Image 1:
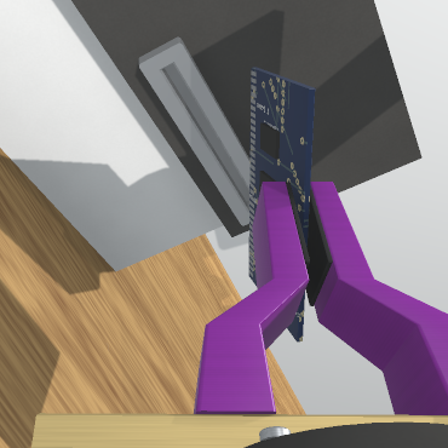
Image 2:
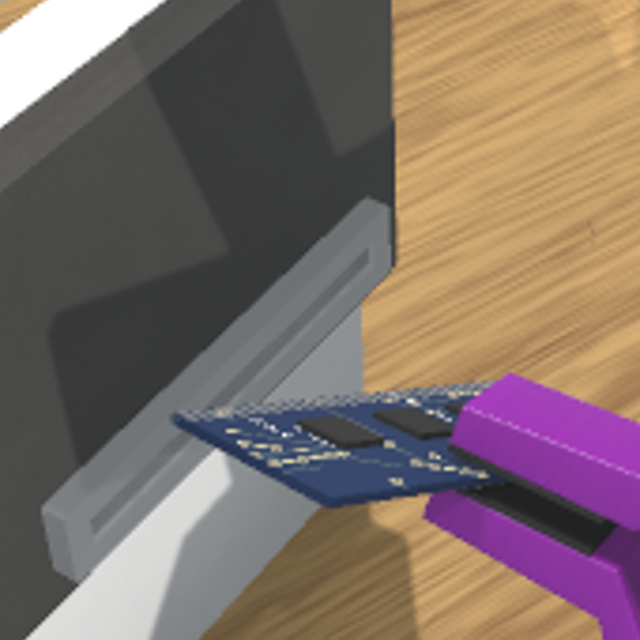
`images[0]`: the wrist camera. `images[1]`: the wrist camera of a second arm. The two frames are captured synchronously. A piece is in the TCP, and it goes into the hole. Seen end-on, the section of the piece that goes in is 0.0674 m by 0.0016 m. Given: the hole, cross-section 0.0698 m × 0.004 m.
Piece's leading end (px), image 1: (252, 177)
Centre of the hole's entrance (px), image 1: (215, 146)
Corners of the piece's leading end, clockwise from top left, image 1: (250, 71), (256, 71), (253, 271), (248, 272)
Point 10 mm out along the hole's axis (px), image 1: (220, 164)
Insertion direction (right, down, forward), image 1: [-0.05, -0.59, 0.80]
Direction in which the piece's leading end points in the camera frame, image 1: [-0.19, -0.29, 0.94]
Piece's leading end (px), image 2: (359, 398)
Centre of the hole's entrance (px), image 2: (243, 383)
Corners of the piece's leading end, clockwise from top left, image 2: (179, 411), (514, 378), (512, 387), (177, 422)
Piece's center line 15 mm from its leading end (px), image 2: (426, 430)
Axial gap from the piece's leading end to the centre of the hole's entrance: 21 mm
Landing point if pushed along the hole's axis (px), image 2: (242, 342)
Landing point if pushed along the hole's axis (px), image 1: (238, 137)
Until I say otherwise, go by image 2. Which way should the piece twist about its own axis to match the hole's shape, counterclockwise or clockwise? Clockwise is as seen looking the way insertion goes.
Counterclockwise
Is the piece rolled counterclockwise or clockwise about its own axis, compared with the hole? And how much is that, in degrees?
Clockwise, 29 degrees
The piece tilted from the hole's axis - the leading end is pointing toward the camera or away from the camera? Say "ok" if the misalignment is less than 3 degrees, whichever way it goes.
Away
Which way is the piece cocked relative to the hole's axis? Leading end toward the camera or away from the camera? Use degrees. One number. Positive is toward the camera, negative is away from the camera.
-21
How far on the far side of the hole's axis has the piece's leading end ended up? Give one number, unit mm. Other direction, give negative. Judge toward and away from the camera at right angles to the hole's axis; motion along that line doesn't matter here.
-6
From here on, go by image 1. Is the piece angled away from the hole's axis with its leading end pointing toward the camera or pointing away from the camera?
Away
